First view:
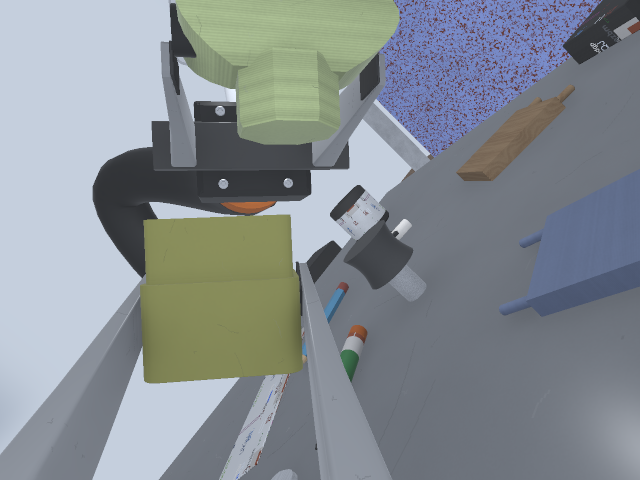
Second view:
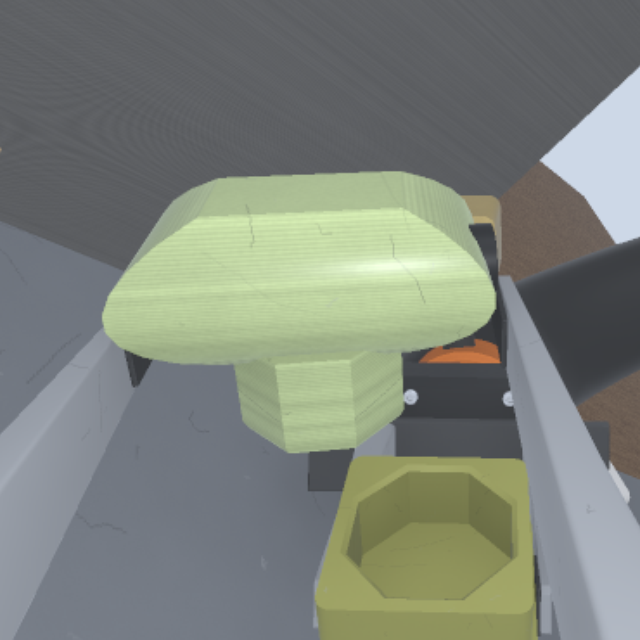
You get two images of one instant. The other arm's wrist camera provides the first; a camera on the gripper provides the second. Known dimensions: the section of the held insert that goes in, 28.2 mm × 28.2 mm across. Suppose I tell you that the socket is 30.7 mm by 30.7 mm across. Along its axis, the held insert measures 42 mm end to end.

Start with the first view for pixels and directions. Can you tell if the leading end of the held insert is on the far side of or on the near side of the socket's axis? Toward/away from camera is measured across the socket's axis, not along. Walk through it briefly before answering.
The first view: leading end at (288, 133), socket at (226, 220)
The second view: leading end at (327, 401), socket at (432, 525)
Let g be the gap along the axis, d the offset away from the first view's camera, and s the offset to the right in the first view
s ≈ 19.2 mm
In the first view it looks 24.6 mm out along the axis: 1.0 g - 0.06 d = 24.6
In the second view it looks 22.4 mm out along the axis: 0.69 g - 0.72 d + 0.05 s = 22.4
Solving: g = 24.2 mm, d = -6.6 mm
So: Near side

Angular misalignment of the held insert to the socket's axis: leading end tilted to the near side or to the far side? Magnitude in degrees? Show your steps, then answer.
Leading end at (288, 133)
30 mm back along its center line: (283, 30)
If it were straight, that would be at (283, 30)
The difference has a component of 0.0 px to the far side
At about 1.72 px/mm, that's 0.0 / 1.72 = 0.0 mm
Its rear end leans asin(0.0 / 30) = 0° that way
So: 0 degrees
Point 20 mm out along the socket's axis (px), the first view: (223, 153)
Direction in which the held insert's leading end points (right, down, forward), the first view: [0.04, 1.00, 0.00]
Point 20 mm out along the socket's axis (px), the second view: (429, 442)
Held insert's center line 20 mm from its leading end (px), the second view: (318, 308)
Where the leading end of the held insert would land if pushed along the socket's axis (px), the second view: (336, 501)
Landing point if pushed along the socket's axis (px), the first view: (292, 217)
